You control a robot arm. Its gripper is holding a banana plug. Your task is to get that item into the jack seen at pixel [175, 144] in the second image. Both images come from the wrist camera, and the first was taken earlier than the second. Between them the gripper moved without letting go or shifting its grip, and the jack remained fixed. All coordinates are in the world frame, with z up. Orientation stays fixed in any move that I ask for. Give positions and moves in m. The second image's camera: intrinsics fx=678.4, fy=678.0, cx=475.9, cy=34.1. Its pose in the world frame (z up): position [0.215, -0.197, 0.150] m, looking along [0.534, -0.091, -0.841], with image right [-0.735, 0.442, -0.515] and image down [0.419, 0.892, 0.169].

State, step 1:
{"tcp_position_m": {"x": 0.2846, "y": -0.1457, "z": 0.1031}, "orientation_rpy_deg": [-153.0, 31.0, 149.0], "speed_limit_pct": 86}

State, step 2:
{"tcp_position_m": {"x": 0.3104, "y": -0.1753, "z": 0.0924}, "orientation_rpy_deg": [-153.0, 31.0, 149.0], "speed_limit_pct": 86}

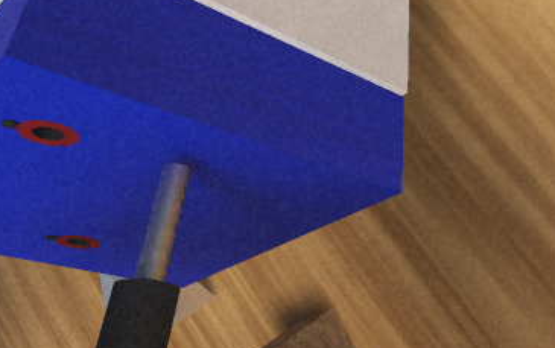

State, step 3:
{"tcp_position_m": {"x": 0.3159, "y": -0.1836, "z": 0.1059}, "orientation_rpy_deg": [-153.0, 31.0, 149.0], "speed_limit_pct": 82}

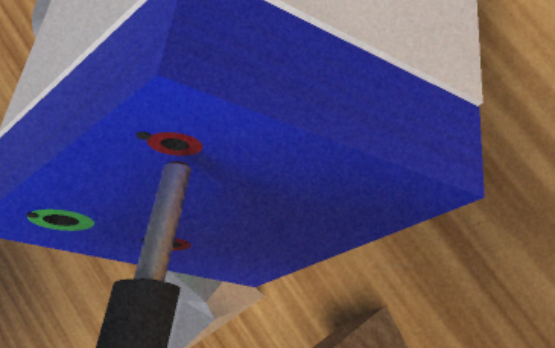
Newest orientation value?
[-153.0, 31.0, 149.0]
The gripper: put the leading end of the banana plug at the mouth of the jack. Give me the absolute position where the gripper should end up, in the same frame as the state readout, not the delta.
{"x": 0.3151, "y": -0.1866, "z": 0.1056}
